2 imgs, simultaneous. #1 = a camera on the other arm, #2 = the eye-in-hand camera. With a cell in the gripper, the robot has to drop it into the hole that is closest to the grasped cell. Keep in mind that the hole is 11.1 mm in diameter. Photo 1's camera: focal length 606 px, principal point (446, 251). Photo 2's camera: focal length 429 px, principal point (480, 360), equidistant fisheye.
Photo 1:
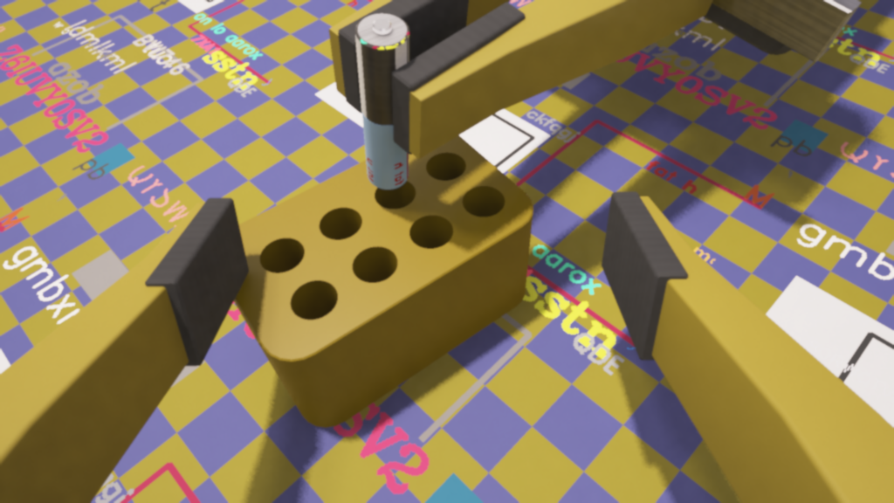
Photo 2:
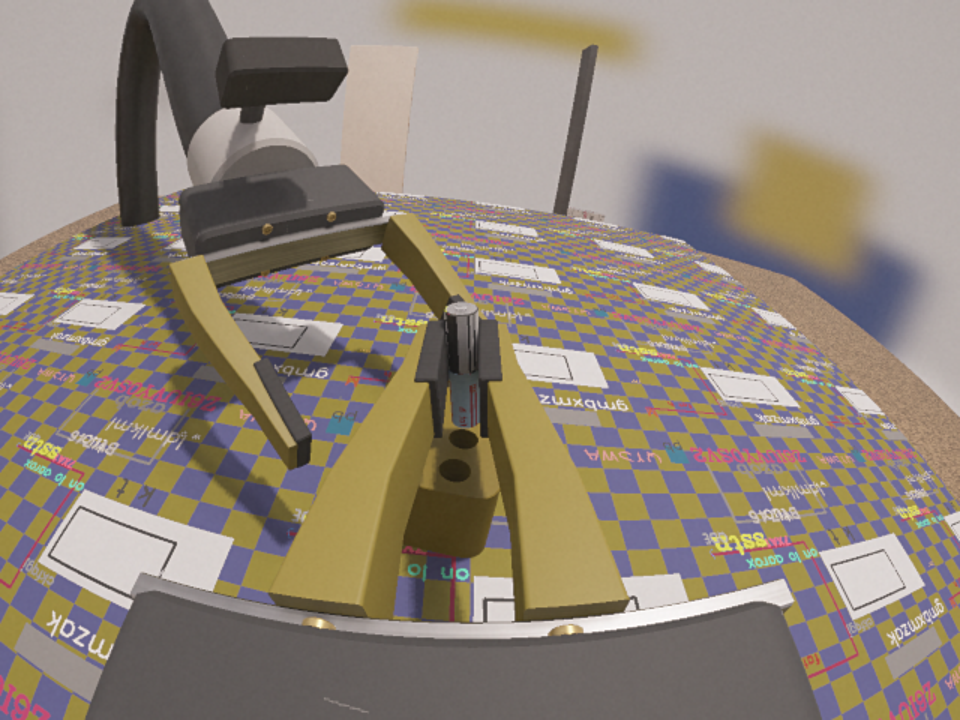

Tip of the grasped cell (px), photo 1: (388, 174)
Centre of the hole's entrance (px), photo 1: (395, 193)
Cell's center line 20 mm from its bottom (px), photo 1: (385, 118)
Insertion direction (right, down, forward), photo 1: [0.05, 0.62, 0.78]
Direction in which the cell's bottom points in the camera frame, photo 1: [-0.06, 0.53, 0.85]
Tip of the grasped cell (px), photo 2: (466, 419)
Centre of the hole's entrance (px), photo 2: (463, 438)
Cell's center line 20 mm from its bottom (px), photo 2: (464, 373)
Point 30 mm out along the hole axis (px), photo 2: (473, 372)
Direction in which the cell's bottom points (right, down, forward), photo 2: [0.02, 0.86, 0.52]
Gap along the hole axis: 8 mm
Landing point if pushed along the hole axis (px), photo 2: (463, 436)
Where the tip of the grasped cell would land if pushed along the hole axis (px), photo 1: (391, 196)
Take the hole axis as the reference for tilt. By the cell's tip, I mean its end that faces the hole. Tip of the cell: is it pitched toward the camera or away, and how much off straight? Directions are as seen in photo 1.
Away, 7°
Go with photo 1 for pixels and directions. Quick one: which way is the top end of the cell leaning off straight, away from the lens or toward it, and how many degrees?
Toward the lens, 7°
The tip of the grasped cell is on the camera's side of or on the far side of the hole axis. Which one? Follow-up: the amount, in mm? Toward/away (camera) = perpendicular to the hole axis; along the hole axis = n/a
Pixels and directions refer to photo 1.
1 mm to the camera's side
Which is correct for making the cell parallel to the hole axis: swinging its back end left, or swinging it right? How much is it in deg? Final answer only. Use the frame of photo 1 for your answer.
5° left
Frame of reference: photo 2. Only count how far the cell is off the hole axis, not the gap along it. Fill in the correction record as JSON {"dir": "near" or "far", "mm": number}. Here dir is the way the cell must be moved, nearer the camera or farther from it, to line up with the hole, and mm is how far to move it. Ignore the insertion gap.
{"dir": "near", "mm": 1}
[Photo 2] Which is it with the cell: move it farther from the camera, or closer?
Move it closer to the camera, 1 mm.
